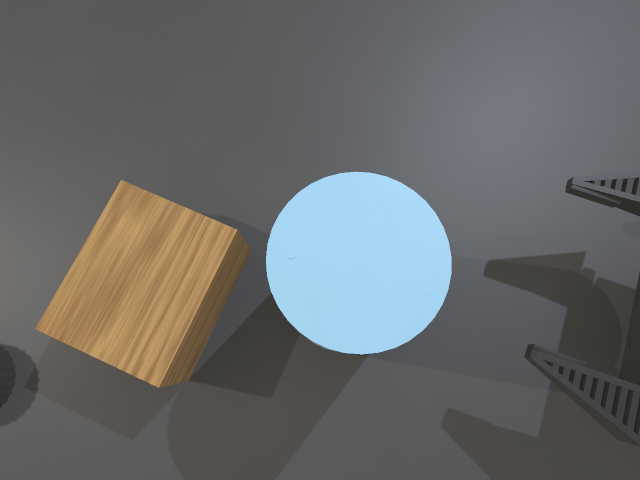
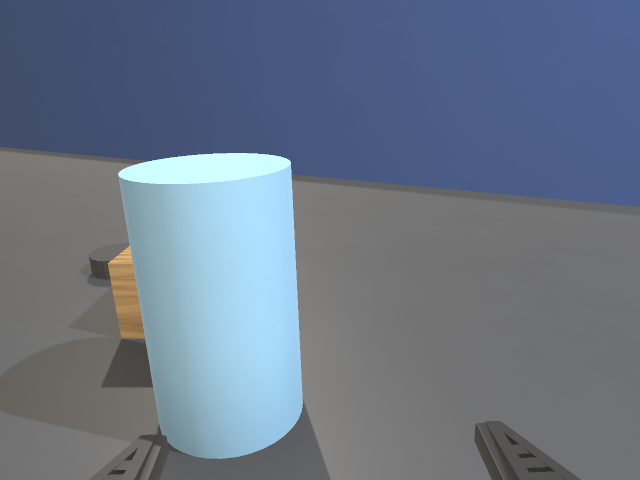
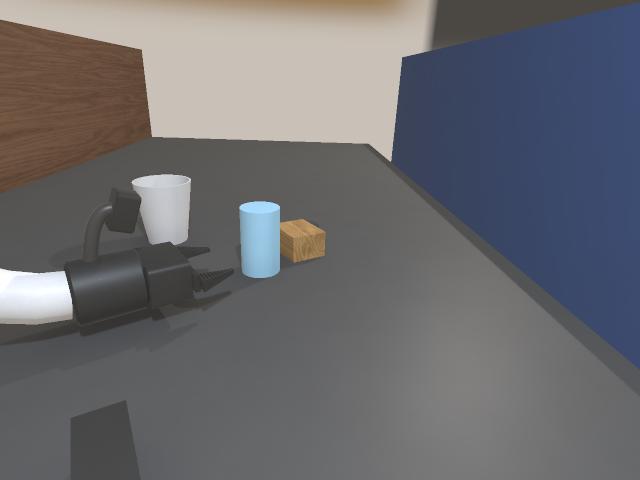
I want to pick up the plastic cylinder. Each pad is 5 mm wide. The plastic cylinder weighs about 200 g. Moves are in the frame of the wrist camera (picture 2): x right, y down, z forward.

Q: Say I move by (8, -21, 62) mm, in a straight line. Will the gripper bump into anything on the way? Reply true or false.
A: true

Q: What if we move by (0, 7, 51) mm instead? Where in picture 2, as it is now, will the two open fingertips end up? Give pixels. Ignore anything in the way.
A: (217, 397) and (424, 389)

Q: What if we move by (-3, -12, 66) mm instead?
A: (219, 330) and (407, 323)

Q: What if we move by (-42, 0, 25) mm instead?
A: (40, 404) and (289, 395)
